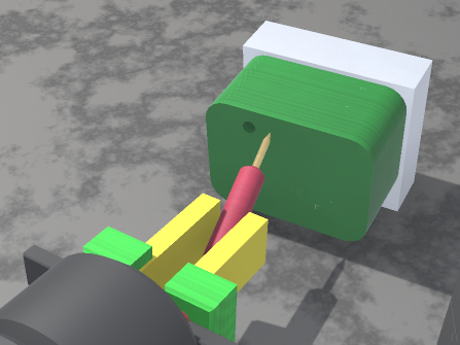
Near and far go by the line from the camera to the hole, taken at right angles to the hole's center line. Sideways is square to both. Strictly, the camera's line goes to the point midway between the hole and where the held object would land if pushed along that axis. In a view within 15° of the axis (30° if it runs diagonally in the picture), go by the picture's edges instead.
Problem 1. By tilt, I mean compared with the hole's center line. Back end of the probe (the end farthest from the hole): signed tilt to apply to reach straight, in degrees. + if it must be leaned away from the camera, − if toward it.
-7.2°

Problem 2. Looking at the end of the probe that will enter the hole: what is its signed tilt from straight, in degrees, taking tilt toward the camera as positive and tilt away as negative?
7.2°

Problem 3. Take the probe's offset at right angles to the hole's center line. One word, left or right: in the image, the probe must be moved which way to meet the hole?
left

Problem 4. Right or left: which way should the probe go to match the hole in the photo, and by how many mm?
Left, 7.4 mm

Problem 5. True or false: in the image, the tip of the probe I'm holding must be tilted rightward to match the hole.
True

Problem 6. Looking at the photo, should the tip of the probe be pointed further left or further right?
It should be pointed further right.

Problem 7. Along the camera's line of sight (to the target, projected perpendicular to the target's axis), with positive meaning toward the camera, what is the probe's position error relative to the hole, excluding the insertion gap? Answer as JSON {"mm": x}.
{"mm": 4.8}

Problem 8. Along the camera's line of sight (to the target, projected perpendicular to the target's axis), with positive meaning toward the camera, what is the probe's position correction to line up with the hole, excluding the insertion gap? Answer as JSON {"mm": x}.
{"mm": -4.8}

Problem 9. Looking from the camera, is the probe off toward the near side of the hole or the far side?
Near side
